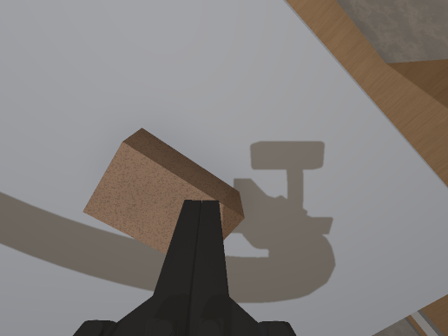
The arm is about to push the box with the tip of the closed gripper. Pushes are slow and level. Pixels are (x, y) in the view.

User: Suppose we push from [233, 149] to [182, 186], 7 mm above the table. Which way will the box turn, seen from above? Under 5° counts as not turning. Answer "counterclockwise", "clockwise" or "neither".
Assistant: neither
